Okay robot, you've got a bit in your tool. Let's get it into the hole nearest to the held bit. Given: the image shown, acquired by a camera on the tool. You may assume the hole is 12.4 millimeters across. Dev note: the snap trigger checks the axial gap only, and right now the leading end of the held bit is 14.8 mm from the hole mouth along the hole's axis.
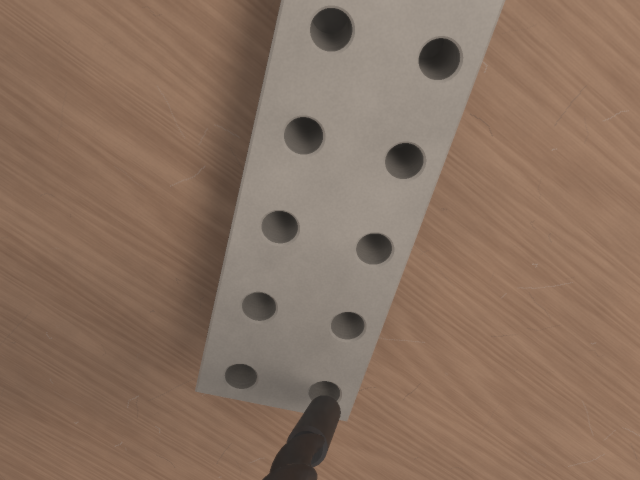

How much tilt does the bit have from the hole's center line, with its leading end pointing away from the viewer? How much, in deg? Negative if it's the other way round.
32
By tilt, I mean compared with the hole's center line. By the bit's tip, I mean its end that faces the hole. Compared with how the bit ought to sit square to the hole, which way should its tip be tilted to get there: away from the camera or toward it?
Toward it
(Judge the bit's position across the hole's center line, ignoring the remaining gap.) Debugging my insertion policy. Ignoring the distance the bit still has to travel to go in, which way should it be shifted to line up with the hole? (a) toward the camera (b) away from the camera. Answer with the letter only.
b
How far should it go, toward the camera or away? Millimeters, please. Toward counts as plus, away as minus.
-5.1 mm
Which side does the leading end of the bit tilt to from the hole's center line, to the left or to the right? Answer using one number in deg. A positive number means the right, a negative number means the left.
6
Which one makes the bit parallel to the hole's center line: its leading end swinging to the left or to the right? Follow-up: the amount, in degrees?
Left, 6°
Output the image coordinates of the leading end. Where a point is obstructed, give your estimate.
(324, 411)
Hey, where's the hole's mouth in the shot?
(324, 394)
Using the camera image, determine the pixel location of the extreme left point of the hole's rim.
(308, 394)
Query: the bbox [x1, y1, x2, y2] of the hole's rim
[308, 382, 340, 406]
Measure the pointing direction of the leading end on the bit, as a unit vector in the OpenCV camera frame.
[0.11, 0.07, 0.99]
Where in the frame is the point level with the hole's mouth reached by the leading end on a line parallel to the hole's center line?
(324, 384)
